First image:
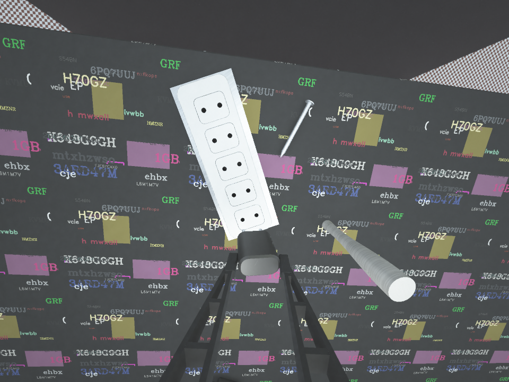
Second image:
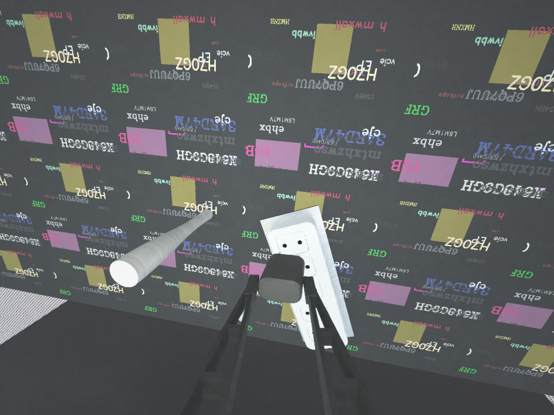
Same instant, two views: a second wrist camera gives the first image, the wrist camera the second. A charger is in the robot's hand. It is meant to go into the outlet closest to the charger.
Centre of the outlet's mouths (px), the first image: (249,217)
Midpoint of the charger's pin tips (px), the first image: (251,230)
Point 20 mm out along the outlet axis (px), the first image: (250,223)
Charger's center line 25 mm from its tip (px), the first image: (254,242)
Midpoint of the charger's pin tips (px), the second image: (289,254)
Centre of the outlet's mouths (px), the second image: (292,244)
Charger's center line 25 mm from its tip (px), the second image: (285,266)
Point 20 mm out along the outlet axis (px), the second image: (291,252)
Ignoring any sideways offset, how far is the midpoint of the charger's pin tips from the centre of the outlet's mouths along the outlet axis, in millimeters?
Hard to tell at this size: probably 14 to 39 mm. A closer look would help.
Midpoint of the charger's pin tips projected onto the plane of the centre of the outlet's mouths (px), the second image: (291,241)
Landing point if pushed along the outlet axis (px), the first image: (250,220)
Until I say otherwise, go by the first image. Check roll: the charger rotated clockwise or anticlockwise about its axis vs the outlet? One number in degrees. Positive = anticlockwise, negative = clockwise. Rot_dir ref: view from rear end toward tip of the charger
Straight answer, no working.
-18
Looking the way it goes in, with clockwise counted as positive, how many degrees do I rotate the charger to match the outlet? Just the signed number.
-18
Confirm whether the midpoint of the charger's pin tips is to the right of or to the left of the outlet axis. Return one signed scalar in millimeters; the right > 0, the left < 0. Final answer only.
+0.9
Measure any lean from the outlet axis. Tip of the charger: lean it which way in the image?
Right
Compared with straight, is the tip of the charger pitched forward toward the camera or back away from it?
The tip is pitched forward toward the camera.
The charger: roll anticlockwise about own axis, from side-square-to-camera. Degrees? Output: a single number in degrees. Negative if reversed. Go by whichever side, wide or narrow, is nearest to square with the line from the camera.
-12
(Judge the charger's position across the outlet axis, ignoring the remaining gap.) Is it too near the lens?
No
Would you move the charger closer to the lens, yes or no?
Yes
